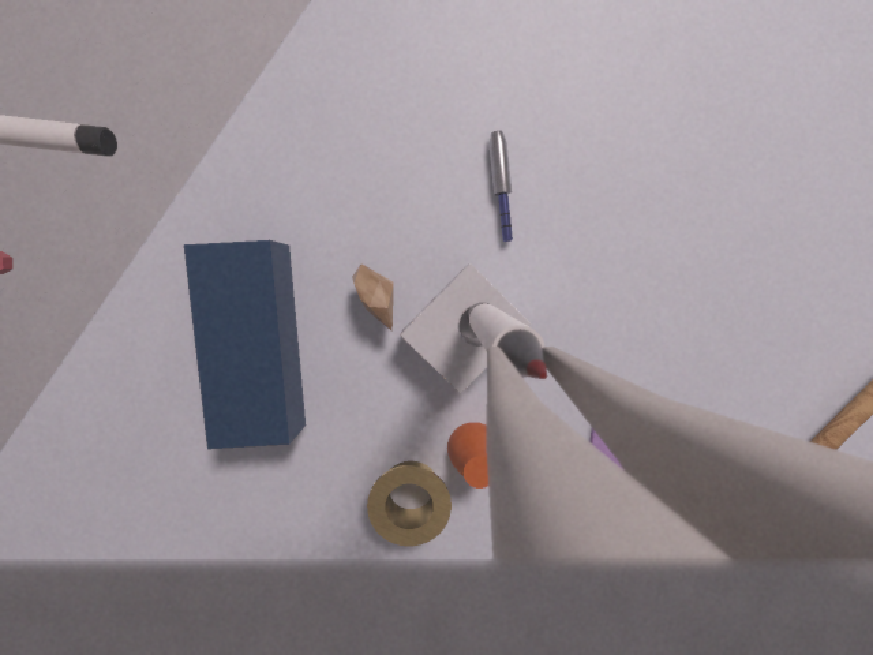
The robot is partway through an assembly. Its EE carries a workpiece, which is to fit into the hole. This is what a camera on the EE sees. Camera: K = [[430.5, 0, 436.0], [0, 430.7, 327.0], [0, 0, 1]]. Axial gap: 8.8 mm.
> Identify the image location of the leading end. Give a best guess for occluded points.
(482, 316)
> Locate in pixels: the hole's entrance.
(478, 325)
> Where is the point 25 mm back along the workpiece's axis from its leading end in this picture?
(487, 321)
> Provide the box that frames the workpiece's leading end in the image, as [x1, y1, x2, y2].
[469, 303, 494, 329]
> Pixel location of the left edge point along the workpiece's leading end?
(469, 316)
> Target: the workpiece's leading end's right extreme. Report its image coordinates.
(495, 316)
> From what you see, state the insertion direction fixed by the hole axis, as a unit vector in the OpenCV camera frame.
[-0.02, -0.10, 0.99]
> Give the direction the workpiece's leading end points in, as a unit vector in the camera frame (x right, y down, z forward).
[0.00, -0.12, 0.99]
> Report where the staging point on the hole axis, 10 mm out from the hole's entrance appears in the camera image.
(480, 327)
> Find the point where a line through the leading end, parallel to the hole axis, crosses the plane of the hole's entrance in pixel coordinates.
(480, 315)
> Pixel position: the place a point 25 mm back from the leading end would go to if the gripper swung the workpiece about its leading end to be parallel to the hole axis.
(488, 320)
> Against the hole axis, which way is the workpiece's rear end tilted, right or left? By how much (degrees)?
1.0 degrees left
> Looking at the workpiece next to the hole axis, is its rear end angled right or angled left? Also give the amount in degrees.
1.0 degrees left
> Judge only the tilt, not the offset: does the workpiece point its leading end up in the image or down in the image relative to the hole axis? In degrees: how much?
1.2 degrees up
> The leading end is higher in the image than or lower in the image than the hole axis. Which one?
Higher
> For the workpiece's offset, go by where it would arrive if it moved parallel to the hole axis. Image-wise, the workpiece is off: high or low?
High
